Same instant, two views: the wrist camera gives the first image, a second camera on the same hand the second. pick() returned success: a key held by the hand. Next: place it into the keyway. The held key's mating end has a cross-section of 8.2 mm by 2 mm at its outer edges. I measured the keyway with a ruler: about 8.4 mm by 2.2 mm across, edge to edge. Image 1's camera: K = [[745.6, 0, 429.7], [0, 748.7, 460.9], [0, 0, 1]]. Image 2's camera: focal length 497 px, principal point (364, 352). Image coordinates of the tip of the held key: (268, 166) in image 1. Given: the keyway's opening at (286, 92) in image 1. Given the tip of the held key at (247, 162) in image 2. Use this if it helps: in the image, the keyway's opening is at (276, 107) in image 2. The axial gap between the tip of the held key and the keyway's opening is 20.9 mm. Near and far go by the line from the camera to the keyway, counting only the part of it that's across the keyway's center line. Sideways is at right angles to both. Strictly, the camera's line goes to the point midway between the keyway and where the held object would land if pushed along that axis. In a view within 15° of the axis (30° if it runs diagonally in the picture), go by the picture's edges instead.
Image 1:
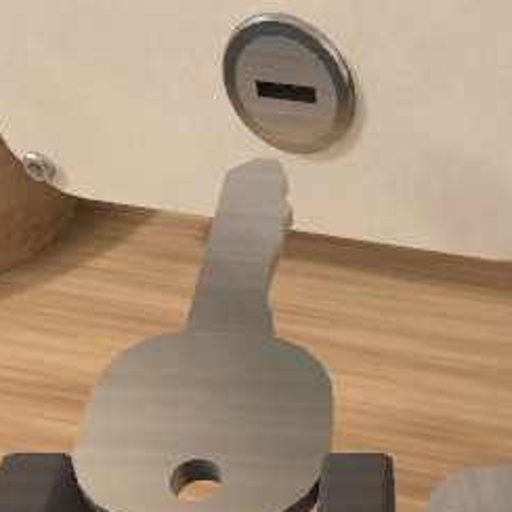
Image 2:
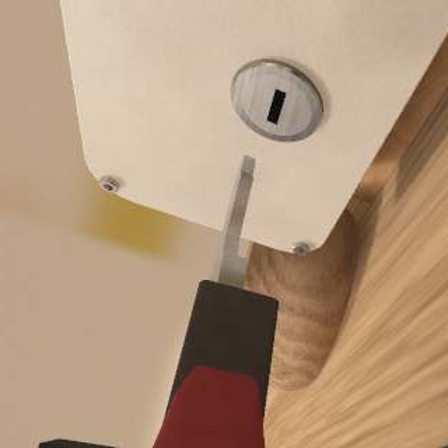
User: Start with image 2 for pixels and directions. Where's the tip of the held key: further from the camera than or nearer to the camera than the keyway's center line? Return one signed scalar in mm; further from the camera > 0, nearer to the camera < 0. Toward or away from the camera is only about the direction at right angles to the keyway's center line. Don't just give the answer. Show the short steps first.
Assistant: Image 2: tip at (247, 162), keyway at (276, 107)
Image 1: tip at (268, 166), keyway at (286, 92)
Let g be the gap along the axis, d the offset away from image 2's camera, and s the offset to the right in image 2
s ≈ -2.3 mm
In image 2 it looks 9.9 mm out along the axis: 0.68 g + 0.73 d + 0.01 s = 9.9
In image 1 it looks 2.9 mm across the axis (right is positive): -0.76 d + 0.64 s = 2.9
Solving: g = 20.8 mm, d = -5.8 mm
Answer: -5.8
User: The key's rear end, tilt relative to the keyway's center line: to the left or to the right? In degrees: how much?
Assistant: right, 2°
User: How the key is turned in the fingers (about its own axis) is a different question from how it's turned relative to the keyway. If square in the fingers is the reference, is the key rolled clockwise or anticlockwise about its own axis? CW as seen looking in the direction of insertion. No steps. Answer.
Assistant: clockwise
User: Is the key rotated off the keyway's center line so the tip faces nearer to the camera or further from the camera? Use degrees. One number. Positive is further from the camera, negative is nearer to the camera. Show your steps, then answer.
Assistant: Tip at (247, 162)
20 mm back along its center line: (229, 241)
If it were straight, that would be at (220, 258)
The difference has a component of 15.8 px nearer to the camera
At about 3.45 px/mm, that's 15.8 / 3.45 = 4.6 mm
Its rear end leans asin(4.6 / 20) = 13° that way, so its tip points further from the camera
Answer: 13
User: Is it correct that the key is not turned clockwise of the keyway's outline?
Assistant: No
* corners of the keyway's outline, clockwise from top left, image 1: (255, 80), (315, 87), (317, 104), (258, 96)
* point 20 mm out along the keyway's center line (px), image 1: (228, 173)
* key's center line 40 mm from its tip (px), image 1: (207, 449)
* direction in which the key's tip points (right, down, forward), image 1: [0.00, -0.81, 0.58]
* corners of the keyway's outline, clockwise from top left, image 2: (275, 88), (286, 93), (276, 124), (266, 120)
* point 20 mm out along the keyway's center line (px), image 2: (255, 183)
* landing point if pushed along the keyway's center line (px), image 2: (271, 79)
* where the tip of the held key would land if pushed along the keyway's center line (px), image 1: (325, 79)
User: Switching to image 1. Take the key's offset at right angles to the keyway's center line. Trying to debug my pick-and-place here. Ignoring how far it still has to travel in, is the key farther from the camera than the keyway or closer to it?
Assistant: Closer
